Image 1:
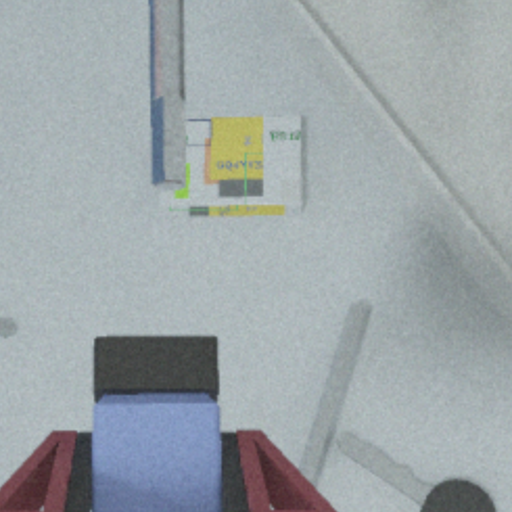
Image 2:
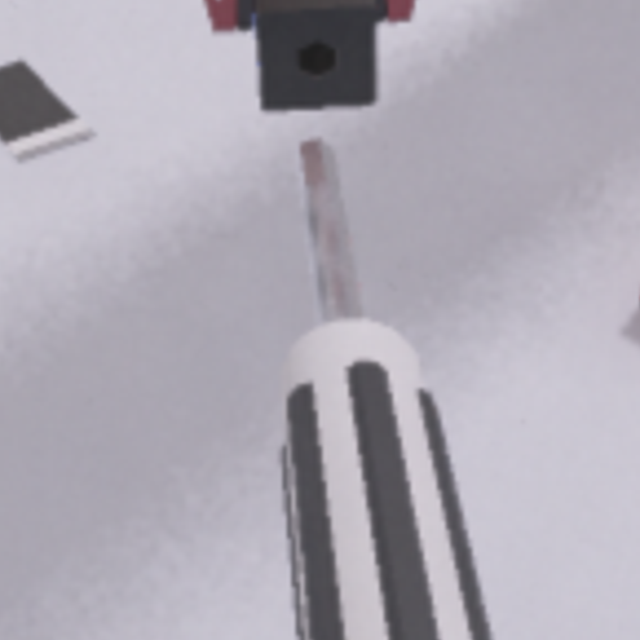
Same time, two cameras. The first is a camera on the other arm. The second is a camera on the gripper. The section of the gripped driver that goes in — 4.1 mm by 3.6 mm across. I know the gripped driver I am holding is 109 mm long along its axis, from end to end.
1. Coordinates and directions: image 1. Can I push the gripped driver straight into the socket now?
Not yet. Tilt the gripped driver's rear end 14 deg farther from the camera, pivoting on its leading end. Roll it 15 deg counterclockwise, as seen from its rear end. Move the gripped driver 1.7 mm left and 3.1 mm farther from the camera. Then guide it straight in.
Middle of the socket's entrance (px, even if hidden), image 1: (155,360)
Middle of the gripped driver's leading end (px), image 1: (169,187)
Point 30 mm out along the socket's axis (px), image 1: (153,129)
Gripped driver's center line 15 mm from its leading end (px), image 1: (167,60)
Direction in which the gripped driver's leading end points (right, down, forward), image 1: [0.01, 1.00, -0.08]
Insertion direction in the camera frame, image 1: [0.00, 0.95, -0.32]
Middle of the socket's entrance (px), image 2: (317,60)
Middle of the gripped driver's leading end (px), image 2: (314,154)
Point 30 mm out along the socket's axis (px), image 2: (338,241)
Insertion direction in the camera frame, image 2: [0.01, -0.67, 0.74]
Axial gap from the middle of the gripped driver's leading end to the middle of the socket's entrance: 20.1 mm
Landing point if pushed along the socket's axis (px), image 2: (301,38)
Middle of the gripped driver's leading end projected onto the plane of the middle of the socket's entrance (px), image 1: (171,349)
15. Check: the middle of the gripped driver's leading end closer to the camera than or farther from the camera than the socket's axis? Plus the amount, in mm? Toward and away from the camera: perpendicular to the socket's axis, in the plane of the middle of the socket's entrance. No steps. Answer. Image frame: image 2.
Closer, 3.2 mm
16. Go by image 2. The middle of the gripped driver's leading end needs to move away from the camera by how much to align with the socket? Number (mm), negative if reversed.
3.2
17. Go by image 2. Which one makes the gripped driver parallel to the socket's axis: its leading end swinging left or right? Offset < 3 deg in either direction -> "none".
none
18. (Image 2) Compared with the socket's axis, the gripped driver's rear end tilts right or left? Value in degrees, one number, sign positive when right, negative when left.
1
